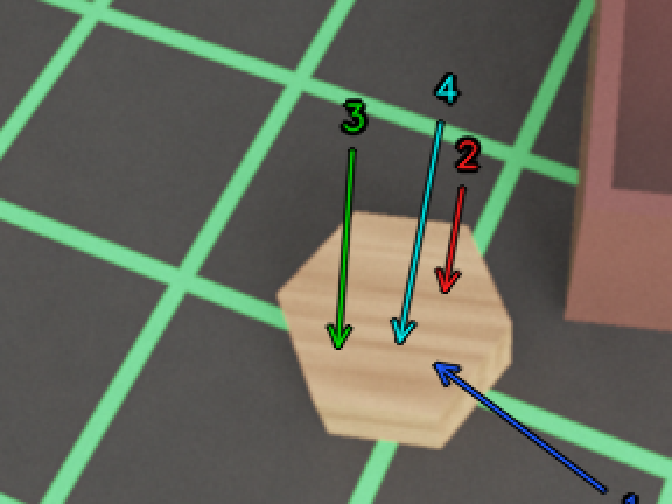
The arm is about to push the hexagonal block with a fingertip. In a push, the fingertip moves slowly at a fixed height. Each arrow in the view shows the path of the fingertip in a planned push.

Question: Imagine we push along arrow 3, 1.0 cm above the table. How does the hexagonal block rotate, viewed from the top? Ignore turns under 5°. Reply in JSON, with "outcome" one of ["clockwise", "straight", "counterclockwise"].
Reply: {"outcome": "counterclockwise"}
